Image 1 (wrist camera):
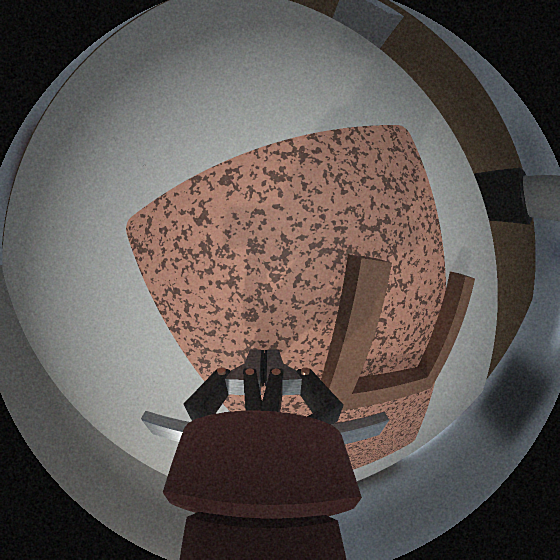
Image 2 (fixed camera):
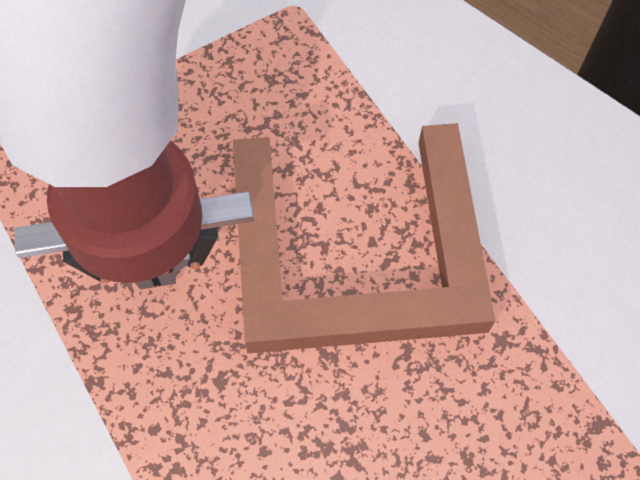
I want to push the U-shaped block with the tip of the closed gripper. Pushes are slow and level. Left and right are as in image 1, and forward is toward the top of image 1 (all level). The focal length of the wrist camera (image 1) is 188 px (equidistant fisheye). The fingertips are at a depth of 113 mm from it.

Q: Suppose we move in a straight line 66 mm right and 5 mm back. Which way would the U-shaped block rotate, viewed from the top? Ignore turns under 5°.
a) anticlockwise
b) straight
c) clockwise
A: b

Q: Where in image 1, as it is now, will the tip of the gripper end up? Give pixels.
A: (359, 355)

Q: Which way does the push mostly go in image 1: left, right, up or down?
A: right

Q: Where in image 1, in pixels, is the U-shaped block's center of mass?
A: (401, 355)

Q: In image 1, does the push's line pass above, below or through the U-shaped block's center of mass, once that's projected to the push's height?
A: Through it
